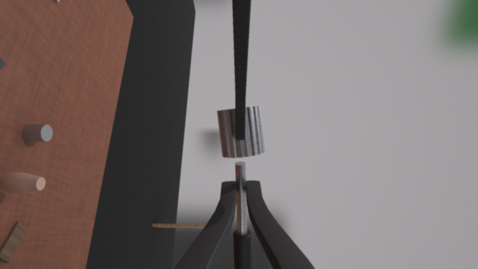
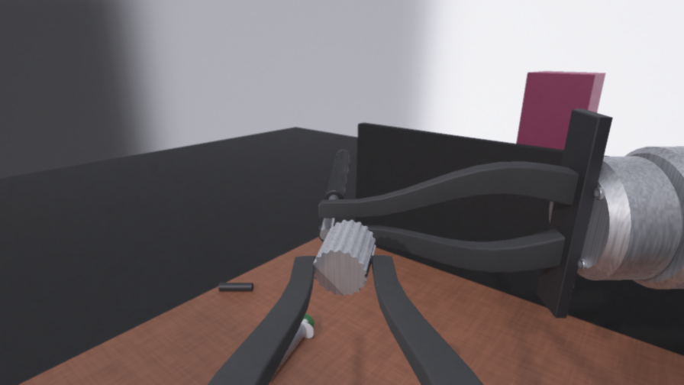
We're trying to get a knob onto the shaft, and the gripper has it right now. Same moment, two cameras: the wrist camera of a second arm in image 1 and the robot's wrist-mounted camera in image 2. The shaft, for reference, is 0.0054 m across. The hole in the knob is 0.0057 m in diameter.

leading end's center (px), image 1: (243,153)
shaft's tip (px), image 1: (240,163)
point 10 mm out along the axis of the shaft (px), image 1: (239,144)
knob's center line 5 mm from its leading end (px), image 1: (242,143)
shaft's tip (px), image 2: (326,234)
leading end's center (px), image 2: (351,241)
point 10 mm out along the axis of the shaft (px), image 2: (323,246)
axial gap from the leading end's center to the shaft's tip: 8.6 mm
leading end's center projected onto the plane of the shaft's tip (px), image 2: (352,231)
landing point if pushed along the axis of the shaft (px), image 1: (244,171)

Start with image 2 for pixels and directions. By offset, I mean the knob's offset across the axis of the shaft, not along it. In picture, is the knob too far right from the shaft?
Yes

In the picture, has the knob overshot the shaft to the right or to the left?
It has overshot to the right.

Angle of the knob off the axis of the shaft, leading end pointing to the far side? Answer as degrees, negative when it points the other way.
-6

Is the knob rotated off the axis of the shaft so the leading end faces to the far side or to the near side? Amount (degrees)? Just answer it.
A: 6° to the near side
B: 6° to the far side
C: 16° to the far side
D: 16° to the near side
A

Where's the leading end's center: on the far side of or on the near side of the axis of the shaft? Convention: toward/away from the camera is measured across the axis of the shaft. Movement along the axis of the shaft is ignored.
near side

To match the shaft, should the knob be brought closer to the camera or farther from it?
Farther
